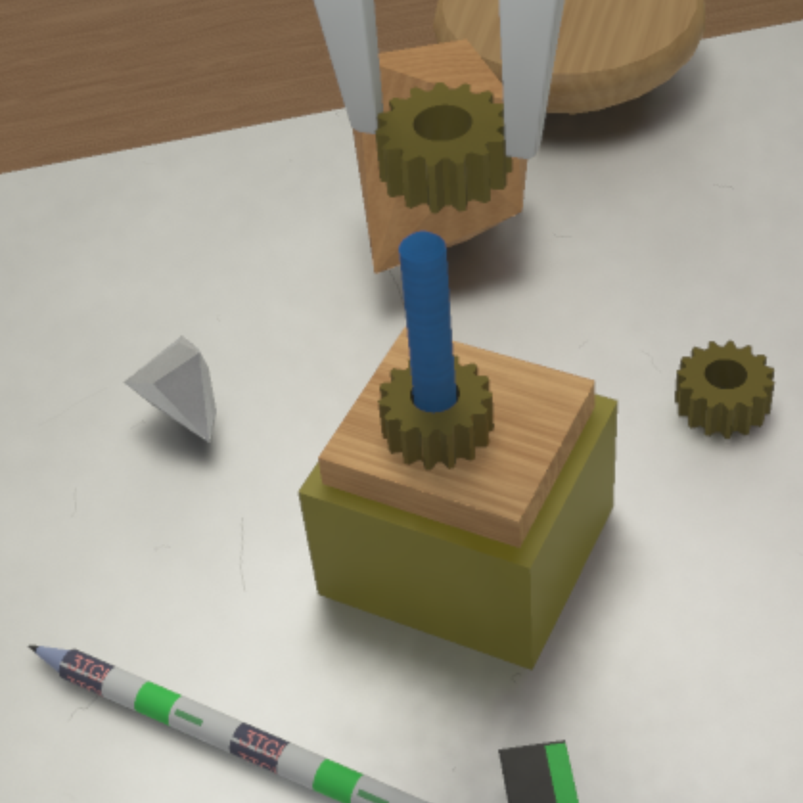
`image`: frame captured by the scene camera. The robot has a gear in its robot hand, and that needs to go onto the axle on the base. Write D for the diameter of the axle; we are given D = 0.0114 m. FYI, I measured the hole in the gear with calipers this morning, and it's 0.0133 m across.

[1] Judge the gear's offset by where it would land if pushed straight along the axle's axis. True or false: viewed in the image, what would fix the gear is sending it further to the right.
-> False
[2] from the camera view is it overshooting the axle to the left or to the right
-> to the right
